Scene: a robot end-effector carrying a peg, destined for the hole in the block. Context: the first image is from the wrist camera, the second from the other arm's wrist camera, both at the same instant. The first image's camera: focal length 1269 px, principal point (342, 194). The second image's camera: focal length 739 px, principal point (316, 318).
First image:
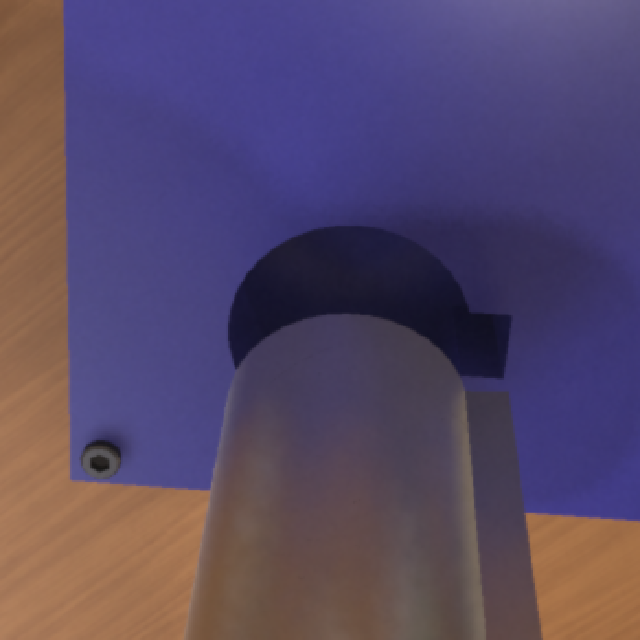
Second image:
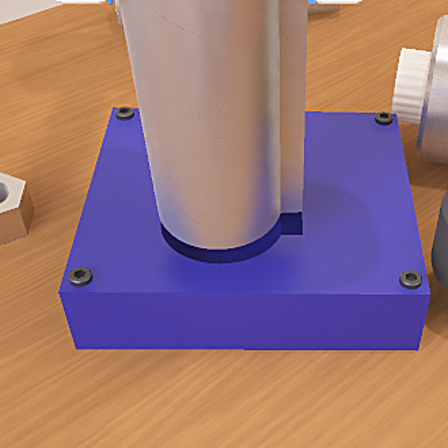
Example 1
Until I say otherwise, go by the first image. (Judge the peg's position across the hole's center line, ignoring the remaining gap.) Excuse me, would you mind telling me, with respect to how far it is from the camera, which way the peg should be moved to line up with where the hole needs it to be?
Nearer the camera
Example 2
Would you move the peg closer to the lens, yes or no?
Yes
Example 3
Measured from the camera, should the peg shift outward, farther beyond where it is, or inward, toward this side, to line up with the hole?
Inward
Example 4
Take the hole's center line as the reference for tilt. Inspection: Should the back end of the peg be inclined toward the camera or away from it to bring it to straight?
The back end should be inclined 5.3° toward the camera.
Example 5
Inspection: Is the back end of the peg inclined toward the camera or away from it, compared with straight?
The back end is inclined 5.3° away from the camera.
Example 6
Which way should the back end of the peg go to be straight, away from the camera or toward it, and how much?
Toward the camera, 5.3 degrees.
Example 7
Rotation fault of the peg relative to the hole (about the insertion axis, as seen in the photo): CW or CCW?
CCW
